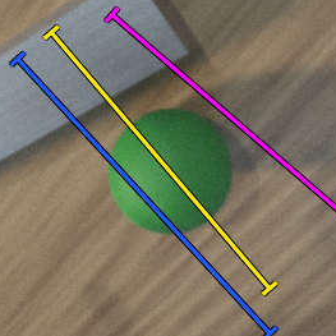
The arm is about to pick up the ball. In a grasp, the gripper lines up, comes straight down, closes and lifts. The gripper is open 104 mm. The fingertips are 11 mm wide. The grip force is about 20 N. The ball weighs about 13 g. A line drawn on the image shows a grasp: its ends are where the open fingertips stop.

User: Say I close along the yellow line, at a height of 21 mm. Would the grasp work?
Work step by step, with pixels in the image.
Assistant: Open fingertips: (51, 32) and (269, 288)
Way in: clear.
The fingers overlap it by 14 mm from their tips.
Width at the pads: 33 mm
Once gripped, the pads press on it about 10° from head-on.
Weight: about 13 g
Center of mass: (171, 170), 1 mm horizontally from the middle of where it's gripped
The pads can hold that.
Answer: Yes.
